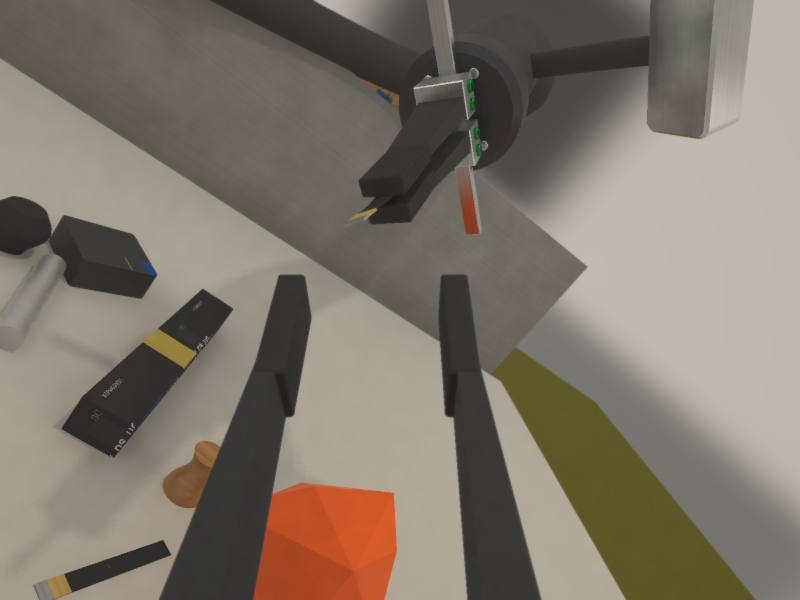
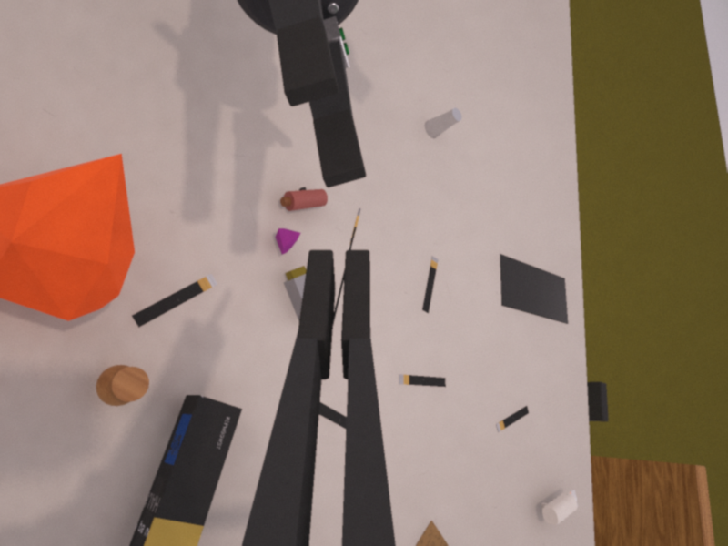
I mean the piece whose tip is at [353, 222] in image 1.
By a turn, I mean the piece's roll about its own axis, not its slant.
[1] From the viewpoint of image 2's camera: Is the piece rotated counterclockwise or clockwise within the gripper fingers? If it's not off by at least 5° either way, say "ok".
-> Clockwise

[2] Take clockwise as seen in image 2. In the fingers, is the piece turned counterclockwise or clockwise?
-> Clockwise

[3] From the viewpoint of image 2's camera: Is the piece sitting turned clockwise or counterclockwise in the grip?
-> Clockwise

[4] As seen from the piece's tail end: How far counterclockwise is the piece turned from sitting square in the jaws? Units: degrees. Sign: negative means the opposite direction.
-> -13
